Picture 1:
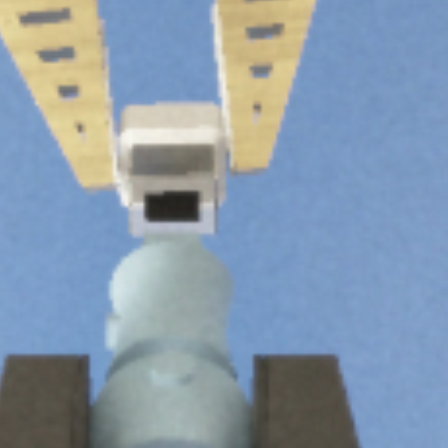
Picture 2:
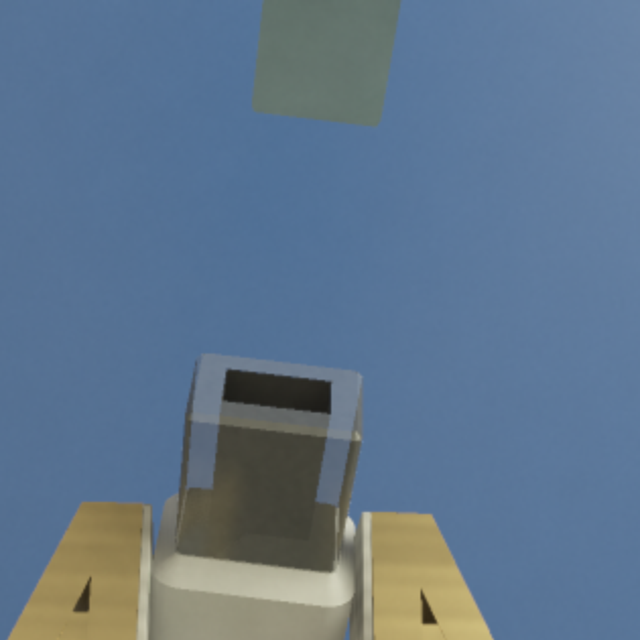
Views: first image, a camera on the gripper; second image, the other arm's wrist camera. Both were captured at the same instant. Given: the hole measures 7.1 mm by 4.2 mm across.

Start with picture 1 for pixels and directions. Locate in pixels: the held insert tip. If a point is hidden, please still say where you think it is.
(172, 244)

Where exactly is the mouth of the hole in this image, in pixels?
(172, 207)

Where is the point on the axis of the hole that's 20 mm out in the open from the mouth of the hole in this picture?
(172, 274)

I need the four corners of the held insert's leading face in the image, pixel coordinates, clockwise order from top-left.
(143, 230), (201, 230), (200, 258), (143, 258)

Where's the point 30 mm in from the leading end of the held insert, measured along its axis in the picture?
(171, 389)

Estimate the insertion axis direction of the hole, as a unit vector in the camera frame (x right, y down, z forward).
[0.00, -0.52, 0.86]

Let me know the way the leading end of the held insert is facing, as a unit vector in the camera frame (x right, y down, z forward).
[0.00, -0.59, 0.80]

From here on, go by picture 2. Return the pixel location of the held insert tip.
(316, 111)

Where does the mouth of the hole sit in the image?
(277, 390)

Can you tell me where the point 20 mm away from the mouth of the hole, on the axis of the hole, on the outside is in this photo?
(321, 72)

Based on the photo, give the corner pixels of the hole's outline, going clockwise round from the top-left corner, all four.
(226, 368), (331, 381), (330, 414), (221, 401)

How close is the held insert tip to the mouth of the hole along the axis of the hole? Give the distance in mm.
19.0 mm

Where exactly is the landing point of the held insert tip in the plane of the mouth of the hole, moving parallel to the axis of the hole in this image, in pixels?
(274, 417)

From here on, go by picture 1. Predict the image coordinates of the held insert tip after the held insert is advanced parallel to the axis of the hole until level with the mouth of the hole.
(172, 182)

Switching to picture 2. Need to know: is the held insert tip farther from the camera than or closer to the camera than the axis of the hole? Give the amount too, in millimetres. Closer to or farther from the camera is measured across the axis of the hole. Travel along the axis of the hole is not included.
closer, 3.3 mm

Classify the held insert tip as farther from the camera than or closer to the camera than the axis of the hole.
closer

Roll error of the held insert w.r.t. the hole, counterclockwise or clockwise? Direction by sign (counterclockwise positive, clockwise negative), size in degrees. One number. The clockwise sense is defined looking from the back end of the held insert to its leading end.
-0.9

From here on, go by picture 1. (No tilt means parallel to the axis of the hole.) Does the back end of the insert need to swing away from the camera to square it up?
No

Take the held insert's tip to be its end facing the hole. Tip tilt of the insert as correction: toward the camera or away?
As correction, the tip should be tilted 5.3° away from the camera.
